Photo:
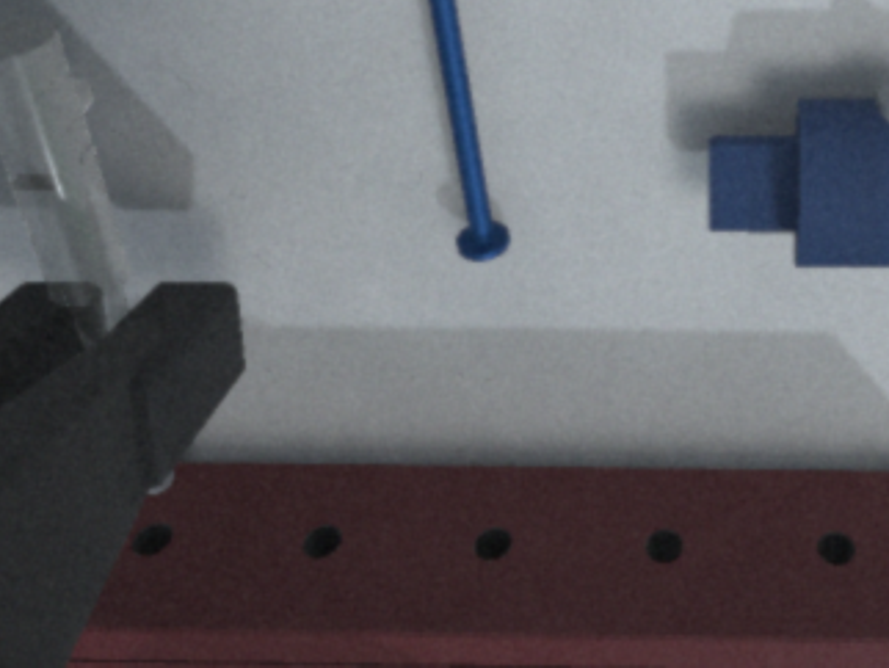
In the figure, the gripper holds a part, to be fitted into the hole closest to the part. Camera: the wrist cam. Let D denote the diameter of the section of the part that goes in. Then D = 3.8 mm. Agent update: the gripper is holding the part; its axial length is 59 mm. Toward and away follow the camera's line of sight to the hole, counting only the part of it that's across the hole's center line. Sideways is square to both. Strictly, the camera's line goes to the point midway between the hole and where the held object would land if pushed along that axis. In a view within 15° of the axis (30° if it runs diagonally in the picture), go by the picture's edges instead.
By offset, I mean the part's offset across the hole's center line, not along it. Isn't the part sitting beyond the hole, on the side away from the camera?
No
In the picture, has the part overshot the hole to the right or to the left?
It has overshot to the right.
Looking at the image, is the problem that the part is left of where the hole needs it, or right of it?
It's right of it.
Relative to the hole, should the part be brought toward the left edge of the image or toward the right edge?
It should be brought toward the left edge.
